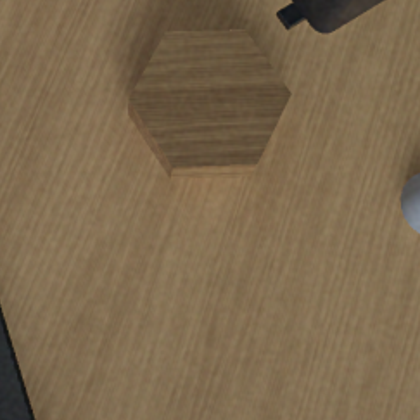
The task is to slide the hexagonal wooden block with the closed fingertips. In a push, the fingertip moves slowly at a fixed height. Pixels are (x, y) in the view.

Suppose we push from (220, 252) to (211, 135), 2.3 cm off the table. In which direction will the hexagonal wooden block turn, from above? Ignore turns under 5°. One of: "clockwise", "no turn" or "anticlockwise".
no turn

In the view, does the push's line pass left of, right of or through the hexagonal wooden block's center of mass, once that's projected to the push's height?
Through it

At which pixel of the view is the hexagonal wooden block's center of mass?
(207, 104)

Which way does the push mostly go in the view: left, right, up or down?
up
